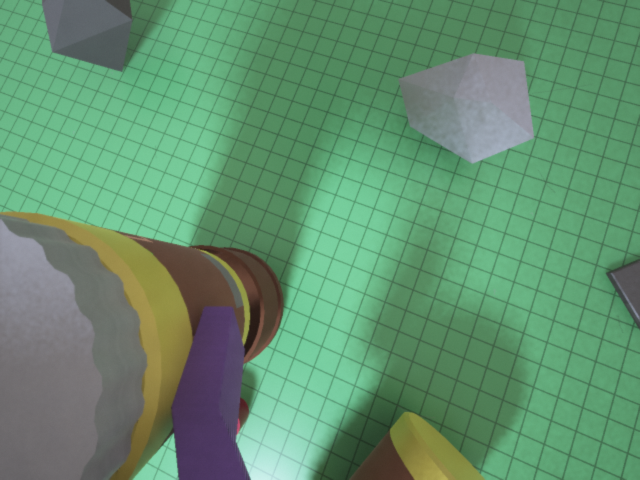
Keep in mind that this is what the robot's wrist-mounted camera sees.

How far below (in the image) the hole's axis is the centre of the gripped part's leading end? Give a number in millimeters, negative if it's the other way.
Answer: +0.1
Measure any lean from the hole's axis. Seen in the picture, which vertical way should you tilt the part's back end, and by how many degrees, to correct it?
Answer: Up, 2°
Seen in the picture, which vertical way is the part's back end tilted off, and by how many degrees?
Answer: Down, 2°
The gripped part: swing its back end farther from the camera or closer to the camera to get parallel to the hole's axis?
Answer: Farther
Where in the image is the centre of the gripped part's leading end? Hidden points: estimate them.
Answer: [181, 317]
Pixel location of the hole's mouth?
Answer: [197, 312]
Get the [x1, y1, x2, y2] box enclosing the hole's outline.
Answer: [137, 248, 260, 380]
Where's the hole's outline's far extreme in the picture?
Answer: [137, 328]
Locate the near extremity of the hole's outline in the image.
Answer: [258, 296]
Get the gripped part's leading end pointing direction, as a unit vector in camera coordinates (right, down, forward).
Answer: [0.00, 0.14, 0.99]
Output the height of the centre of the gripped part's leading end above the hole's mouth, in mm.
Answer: 16.5
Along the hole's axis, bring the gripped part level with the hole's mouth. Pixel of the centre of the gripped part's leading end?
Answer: [197, 313]
